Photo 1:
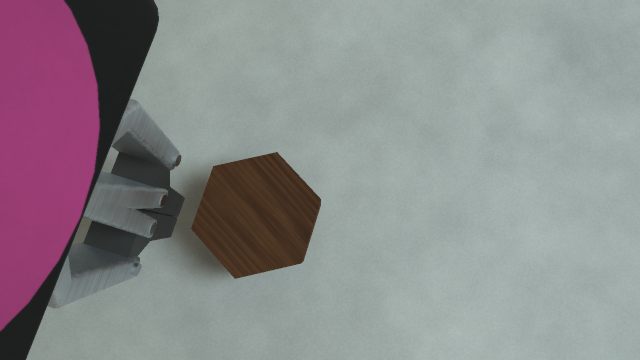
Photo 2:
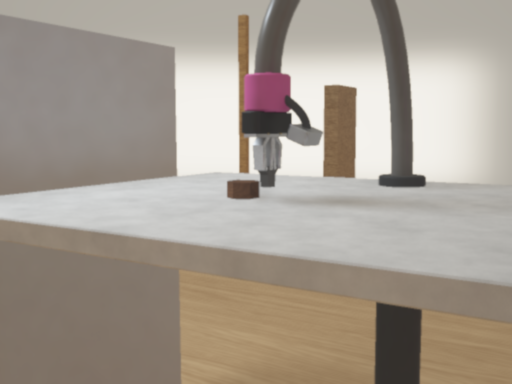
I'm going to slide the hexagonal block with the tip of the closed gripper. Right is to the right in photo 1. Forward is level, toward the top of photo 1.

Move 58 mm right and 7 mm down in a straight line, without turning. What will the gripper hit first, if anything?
The hexagonal block
